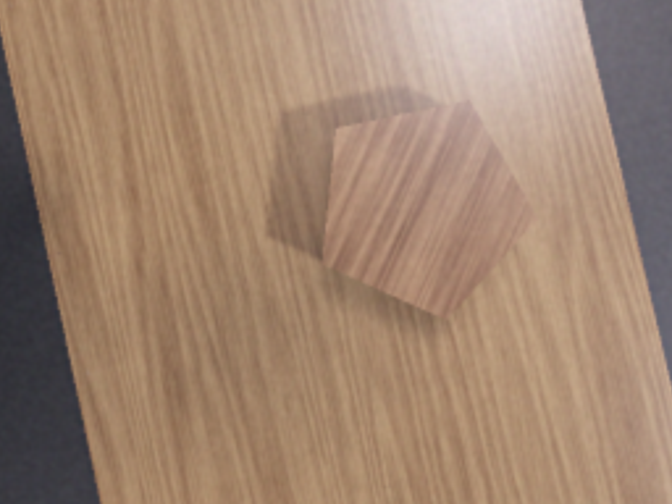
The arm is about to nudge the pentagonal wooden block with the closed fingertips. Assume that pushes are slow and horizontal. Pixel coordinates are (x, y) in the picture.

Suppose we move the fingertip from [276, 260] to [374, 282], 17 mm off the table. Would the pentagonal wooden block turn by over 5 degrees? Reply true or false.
true
